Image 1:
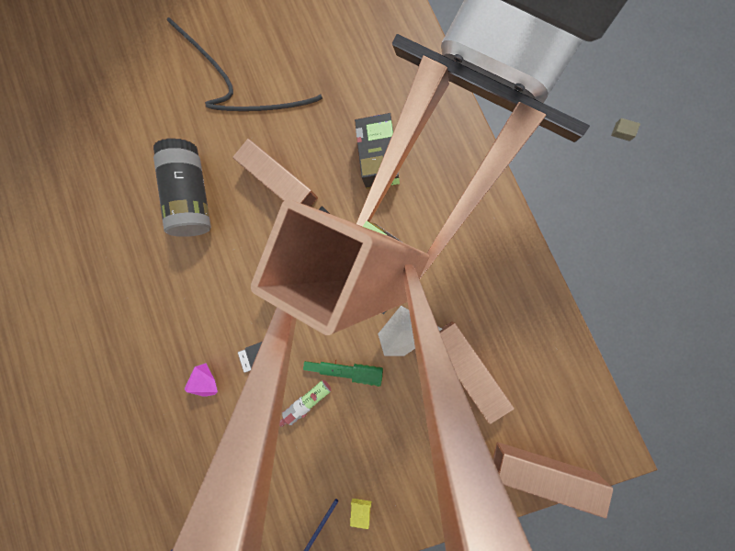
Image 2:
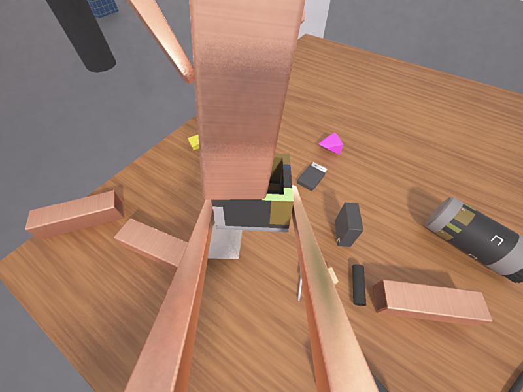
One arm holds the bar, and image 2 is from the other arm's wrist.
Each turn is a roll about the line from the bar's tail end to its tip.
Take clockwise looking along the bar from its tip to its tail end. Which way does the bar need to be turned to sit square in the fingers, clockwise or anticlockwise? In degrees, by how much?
25° clockwise
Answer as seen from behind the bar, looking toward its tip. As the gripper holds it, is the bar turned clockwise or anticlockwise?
Clockwise
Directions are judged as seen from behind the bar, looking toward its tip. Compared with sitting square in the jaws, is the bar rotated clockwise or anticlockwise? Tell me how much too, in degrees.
25° clockwise
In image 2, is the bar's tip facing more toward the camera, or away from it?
Away
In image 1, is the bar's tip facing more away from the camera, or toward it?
Away
